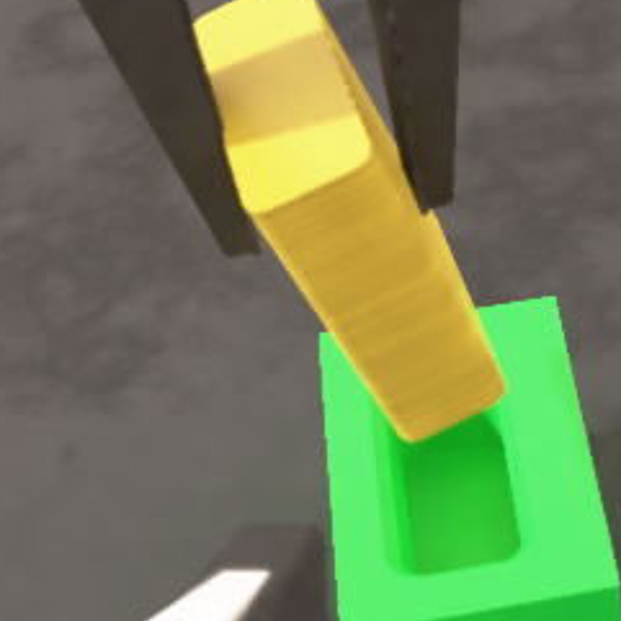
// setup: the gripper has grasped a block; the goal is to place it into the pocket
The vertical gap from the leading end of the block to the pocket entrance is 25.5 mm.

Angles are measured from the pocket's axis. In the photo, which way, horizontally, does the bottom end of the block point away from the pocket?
Right
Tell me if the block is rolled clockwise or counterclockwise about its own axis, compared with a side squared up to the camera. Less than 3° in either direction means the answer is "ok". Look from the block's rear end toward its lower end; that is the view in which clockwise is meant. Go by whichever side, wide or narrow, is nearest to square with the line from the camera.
Clockwise
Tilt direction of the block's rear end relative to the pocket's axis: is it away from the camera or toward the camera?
Toward
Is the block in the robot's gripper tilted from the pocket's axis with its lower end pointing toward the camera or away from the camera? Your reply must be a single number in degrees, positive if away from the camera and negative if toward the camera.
4
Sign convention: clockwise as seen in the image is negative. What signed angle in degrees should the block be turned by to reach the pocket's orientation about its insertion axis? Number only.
-9
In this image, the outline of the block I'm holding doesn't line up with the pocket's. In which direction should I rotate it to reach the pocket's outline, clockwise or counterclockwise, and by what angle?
Clockwise, 9°.
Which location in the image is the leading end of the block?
(419, 322)
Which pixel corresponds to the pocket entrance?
(446, 453)
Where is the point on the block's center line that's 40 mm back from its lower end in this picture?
(286, 103)
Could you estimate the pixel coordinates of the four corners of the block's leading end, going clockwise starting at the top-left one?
(336, 255), (432, 209), (512, 396), (404, 448)
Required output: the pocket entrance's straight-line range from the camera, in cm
24.8 cm
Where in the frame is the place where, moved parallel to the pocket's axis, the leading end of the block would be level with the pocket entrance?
(447, 451)
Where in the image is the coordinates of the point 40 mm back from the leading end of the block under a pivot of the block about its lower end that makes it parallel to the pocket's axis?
(364, 69)
